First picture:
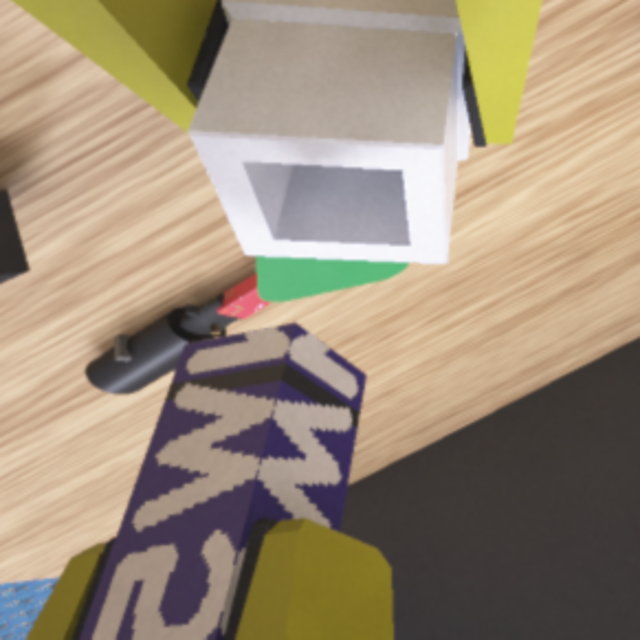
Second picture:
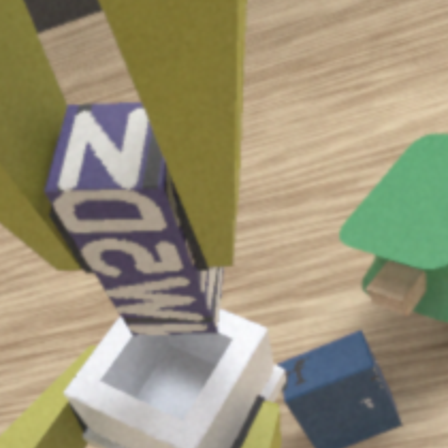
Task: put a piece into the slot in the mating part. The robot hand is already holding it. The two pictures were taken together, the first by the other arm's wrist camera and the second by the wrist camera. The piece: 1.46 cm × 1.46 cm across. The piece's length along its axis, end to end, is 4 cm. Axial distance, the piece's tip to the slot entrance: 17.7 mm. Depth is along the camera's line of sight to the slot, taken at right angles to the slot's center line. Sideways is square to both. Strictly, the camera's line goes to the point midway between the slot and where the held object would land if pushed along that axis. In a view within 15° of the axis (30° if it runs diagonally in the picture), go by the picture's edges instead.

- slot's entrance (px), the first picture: (333, 207)
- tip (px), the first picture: (279, 358)
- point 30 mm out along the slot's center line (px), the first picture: (277, 460)
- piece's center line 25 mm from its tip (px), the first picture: (212, 615)
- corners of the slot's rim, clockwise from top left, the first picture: (241, 161), (403, 169), (411, 246), (272, 240)
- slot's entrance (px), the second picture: (167, 359)
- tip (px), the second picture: (180, 297)
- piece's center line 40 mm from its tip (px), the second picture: (113, 145)
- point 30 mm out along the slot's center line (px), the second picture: (130, 272)
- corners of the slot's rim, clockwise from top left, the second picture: (154, 304), (234, 338), (182, 420), (99, 381)
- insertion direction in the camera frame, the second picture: [0.01, 0.59, 0.80]
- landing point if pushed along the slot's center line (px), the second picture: (196, 345)
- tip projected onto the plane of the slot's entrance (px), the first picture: (311, 226)
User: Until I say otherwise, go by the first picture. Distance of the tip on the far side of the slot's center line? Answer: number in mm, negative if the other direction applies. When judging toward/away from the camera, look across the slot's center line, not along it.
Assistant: 6
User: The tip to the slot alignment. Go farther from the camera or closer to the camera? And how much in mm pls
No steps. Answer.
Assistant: closer, 6 mm
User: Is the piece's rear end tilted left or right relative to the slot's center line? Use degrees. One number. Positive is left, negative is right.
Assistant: 1.0
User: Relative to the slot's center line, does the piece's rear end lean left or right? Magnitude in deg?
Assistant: left, 1.0°
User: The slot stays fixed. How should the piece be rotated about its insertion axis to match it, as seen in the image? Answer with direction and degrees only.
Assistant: clockwise 25.8 degrees
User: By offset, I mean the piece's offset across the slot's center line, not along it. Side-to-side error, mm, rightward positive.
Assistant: -2 mm
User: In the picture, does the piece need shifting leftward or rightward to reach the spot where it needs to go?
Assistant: It needs shifting rightward.
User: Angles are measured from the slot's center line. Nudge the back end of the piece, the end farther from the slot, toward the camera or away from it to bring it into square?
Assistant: Away from it
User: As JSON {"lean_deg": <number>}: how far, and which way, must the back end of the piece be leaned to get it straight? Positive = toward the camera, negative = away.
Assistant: {"lean_deg": -3.0}
